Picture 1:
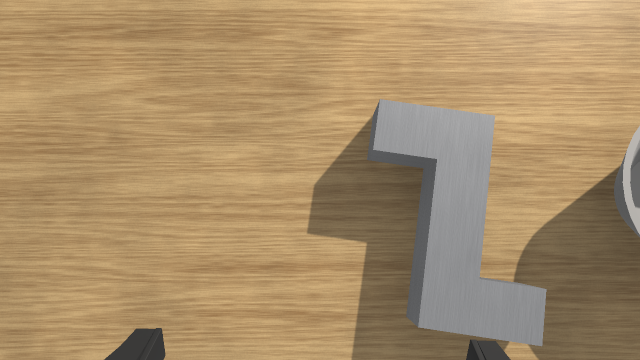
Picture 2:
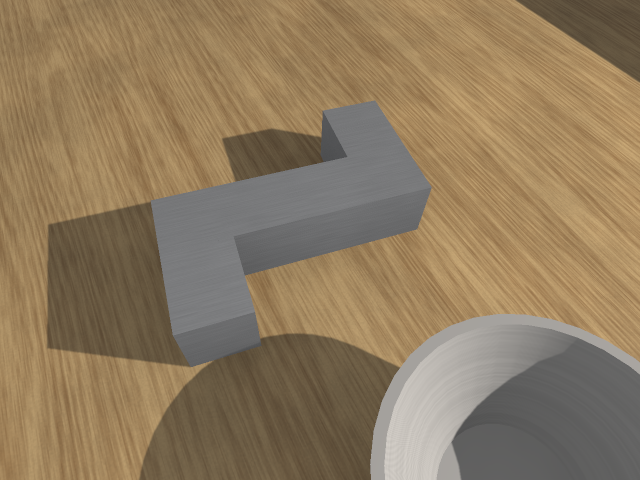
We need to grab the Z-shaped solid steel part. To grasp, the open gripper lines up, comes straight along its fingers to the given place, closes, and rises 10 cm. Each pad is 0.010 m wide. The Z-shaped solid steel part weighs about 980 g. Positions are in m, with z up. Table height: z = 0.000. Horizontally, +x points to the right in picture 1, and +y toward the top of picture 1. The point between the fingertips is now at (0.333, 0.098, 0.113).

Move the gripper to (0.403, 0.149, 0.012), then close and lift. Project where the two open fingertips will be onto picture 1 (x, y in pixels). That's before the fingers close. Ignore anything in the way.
(371, 192) and (529, 198)

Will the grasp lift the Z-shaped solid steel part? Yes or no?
Yes
